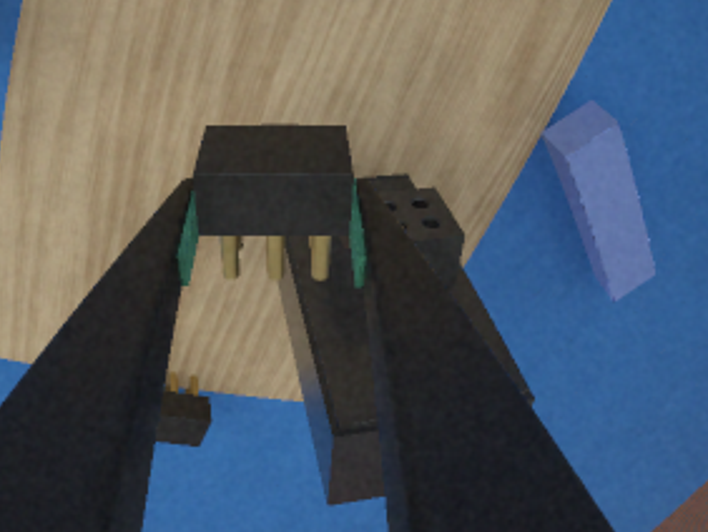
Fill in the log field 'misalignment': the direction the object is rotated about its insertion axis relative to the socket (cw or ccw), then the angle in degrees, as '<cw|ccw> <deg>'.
cw 9.3
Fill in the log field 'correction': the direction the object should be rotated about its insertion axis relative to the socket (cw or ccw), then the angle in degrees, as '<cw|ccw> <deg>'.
ccw 9.3
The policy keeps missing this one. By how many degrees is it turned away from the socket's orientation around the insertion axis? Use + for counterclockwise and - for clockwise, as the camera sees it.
-9.3°
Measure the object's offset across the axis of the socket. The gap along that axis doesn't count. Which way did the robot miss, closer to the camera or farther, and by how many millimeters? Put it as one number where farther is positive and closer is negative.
-44.2 mm
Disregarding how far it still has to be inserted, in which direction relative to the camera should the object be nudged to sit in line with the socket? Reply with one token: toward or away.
away
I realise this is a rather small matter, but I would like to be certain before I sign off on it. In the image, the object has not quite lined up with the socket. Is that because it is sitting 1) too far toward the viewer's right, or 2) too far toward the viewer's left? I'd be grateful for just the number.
2
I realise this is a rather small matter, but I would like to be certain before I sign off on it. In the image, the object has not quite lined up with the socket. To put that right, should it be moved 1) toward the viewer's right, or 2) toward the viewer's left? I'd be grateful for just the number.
1
